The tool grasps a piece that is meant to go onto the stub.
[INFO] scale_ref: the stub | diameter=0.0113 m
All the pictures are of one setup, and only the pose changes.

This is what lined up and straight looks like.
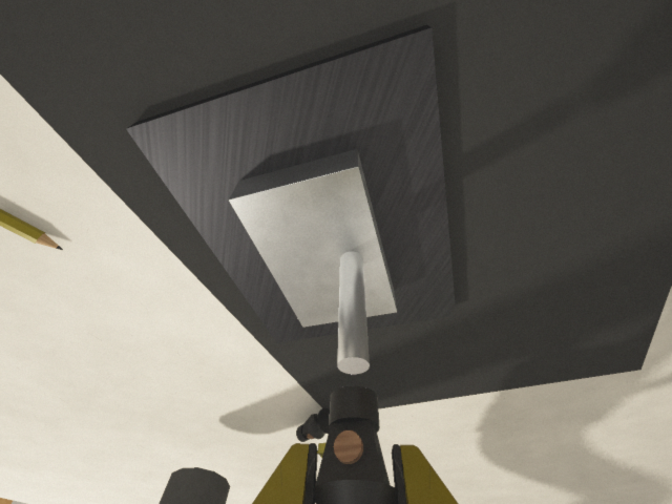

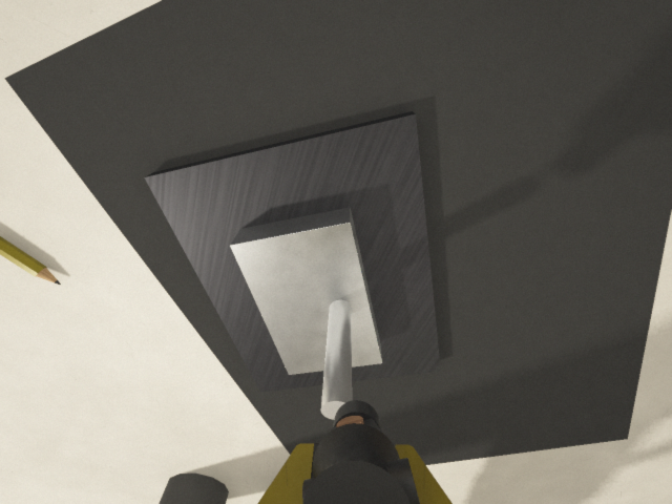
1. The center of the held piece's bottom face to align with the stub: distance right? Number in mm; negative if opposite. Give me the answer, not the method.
-7.2
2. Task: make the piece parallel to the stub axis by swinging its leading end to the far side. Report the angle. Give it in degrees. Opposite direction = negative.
-35
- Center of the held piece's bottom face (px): (356, 423)
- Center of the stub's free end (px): (336, 410)
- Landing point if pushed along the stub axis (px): (356, 405)
